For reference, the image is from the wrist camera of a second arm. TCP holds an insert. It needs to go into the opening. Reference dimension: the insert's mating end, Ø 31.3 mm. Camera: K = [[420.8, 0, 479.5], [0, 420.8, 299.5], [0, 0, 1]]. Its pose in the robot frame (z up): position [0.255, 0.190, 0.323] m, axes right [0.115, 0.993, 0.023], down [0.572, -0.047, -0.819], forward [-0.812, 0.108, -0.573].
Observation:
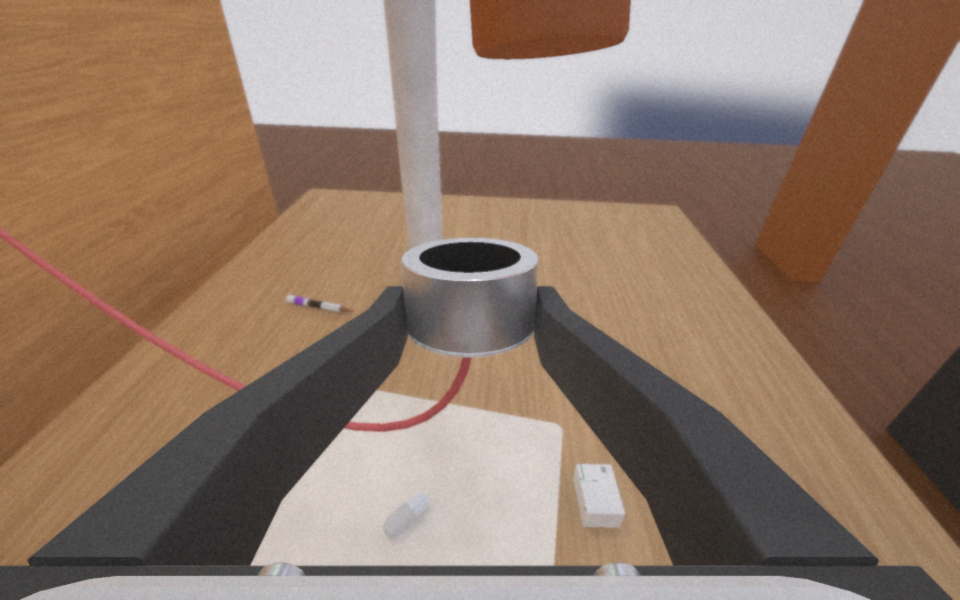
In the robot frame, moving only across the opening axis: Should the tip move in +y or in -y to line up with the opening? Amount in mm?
-y, 14.0 mm
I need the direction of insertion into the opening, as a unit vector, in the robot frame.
[0.20, 0.00, -0.98]
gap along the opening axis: 52.9 mm
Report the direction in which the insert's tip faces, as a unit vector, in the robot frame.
[0.21, 0.07, -0.98]
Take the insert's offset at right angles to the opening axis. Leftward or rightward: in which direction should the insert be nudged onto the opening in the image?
Leftward
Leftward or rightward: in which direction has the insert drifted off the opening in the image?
Rightward
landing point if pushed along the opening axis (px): (535, 287)
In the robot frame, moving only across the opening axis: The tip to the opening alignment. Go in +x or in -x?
-x
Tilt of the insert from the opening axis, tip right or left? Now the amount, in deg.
right, 4 degrees
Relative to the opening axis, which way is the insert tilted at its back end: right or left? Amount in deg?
left, 4 degrees
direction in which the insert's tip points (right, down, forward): [0.07, 0.92, 0.40]
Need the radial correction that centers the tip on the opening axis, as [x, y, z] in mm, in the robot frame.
[-28.1, -14.0, -5.7]
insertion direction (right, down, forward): [0.00, 0.92, 0.40]
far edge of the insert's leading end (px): (542, 58)
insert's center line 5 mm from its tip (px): (548, 20)
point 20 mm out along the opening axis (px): (469, 190)
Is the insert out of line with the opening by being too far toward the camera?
Yes
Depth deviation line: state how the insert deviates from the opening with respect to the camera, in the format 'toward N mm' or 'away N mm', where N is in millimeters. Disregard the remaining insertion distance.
toward 26.0 mm
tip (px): (548, 49)
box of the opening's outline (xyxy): [419, 241, 520, 272]
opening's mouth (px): (470, 255)
